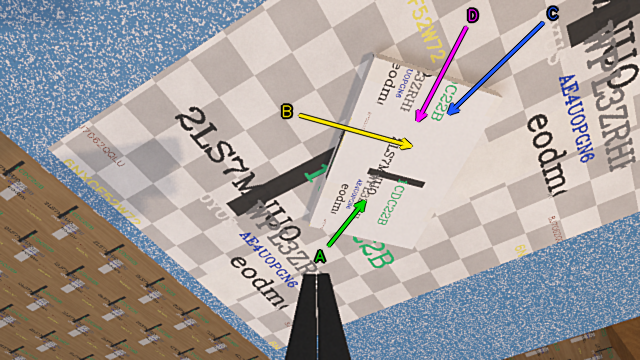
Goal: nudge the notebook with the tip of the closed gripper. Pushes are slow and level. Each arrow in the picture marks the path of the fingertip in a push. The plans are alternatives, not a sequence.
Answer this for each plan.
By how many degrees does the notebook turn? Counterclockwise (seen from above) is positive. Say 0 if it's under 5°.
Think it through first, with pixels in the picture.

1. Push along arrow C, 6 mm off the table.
Center of mass: [394, 164]
Path: [542, 23] to [449, 112]
Looking along the push, its line passes 1 mm left of the center of mass.
That leaves almost no lever to turn it.
Answer: 0

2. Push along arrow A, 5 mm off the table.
Center of mass: [394, 164]
Path: [329, 245] to [363, 202]
The line of the push goes through the center of mass.
That leaves almost no lever to turn it.
Answer: 0

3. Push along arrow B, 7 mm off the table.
Center of mass: [394, 164]
Path: [300, 115] to [410, 145]
Looking along the push, its line passes 16 mm left of the center of mass.
Pushing on the left turns it clockwise.
Answer: -18
